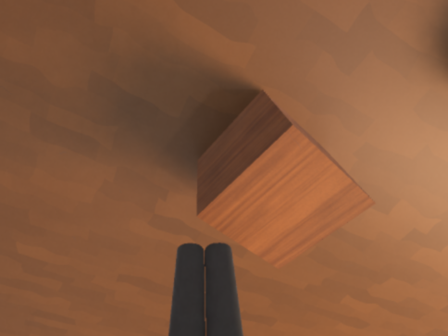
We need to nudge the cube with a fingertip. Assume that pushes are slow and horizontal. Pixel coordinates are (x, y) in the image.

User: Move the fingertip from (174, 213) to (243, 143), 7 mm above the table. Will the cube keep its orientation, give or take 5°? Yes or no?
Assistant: No
